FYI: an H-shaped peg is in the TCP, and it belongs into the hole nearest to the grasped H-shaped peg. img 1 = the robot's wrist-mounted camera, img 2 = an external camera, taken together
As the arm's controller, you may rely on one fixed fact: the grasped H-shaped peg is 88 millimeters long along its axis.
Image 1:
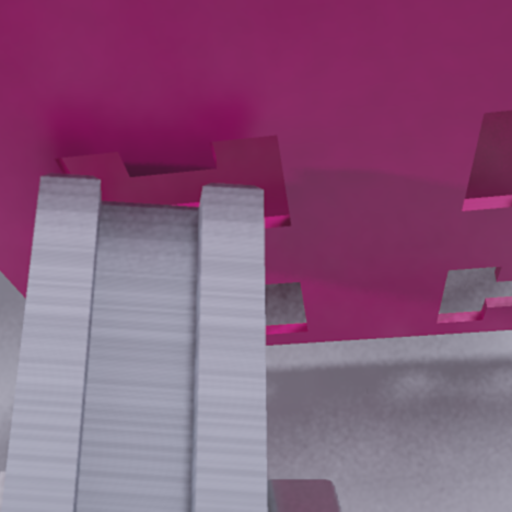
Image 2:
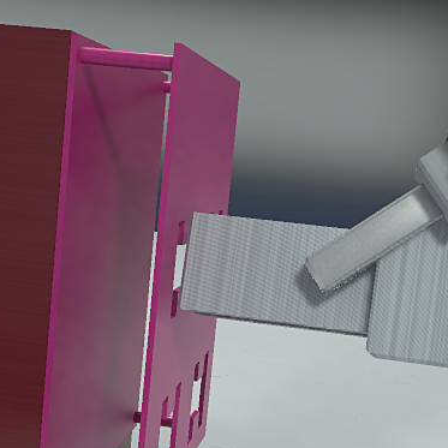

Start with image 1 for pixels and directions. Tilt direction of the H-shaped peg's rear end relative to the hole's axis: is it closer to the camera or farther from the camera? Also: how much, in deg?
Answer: 0 deg
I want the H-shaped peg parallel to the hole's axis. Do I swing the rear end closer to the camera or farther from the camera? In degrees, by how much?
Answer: 0 deg
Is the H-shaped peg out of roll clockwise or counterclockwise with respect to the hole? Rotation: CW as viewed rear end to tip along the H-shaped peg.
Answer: clockwise
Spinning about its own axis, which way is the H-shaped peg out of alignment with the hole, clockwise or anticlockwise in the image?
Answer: It's out clockwise.
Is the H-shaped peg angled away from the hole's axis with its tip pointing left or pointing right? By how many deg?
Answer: 4 deg right
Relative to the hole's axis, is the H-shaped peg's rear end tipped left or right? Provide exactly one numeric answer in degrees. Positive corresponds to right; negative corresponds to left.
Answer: -4
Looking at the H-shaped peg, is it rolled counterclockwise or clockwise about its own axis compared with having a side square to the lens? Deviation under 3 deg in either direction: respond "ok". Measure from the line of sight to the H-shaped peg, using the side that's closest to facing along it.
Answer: ok
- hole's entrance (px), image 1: (181, 194)
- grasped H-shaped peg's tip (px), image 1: (148, 219)
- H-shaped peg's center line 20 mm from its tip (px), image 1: (141, 348)
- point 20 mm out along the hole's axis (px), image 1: (186, 319)
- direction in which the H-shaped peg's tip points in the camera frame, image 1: [0.07, -0.87, 0.49]
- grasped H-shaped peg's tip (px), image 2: (194, 265)
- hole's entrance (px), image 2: (184, 266)
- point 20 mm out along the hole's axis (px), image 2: (242, 273)
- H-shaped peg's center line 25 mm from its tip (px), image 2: (267, 274)
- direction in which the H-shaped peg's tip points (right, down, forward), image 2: [-0.97, -0.12, 0.19]
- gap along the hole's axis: 4 mm
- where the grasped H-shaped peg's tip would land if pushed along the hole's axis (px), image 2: (181, 264)
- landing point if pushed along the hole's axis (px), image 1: (148, 194)
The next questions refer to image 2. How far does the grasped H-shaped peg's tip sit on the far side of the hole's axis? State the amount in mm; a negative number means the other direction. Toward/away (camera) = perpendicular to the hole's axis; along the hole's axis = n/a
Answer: -5
